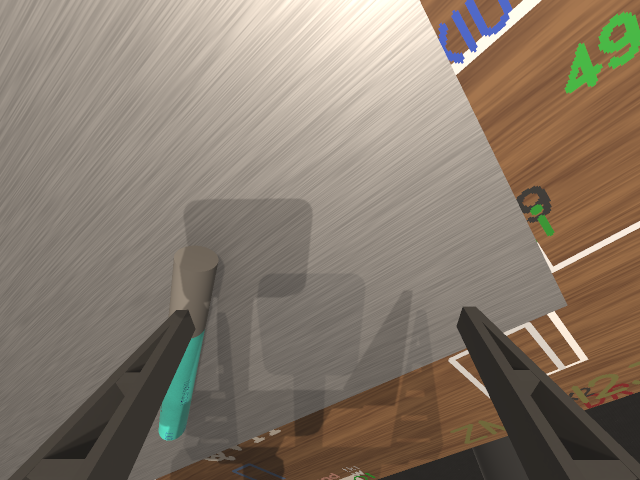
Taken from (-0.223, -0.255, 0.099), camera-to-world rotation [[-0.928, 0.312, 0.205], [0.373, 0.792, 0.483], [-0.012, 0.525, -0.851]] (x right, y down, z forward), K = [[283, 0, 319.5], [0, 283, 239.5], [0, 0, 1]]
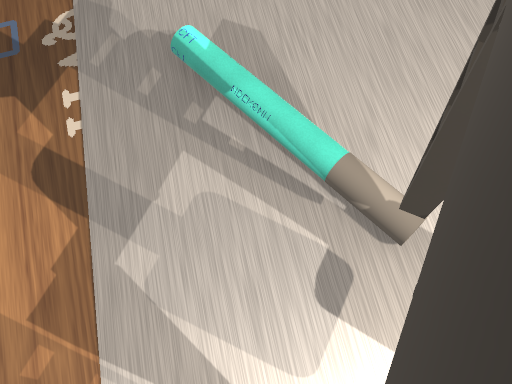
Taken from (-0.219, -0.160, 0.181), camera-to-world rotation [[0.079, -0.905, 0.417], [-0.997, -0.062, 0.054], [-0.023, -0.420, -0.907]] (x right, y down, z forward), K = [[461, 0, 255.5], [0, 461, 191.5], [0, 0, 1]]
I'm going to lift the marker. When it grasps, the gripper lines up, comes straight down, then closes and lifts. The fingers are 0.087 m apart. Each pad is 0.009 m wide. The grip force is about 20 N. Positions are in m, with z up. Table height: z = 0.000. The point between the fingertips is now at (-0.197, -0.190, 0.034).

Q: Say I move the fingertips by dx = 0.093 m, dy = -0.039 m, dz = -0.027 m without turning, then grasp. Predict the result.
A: A finger hits the marker on the way in.
